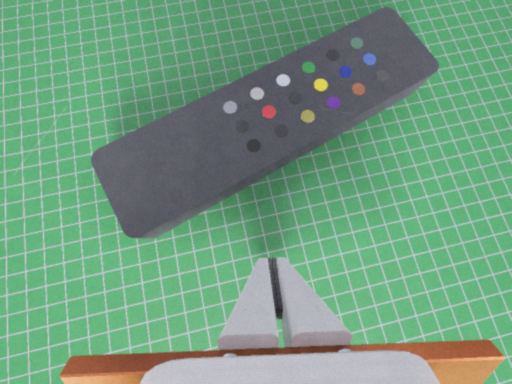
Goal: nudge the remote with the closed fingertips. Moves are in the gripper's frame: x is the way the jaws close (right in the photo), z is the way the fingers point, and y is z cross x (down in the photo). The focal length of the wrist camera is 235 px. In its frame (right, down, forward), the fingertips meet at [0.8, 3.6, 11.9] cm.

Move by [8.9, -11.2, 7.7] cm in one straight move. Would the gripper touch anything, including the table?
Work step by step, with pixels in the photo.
Path of the gripper's tip: [271, 262] to [418, 17]
Height above the table: 0.5 cm to 1.9 cm
After 7.9 cm, a finger hits the remote at [337, 129].
Answer: Yes
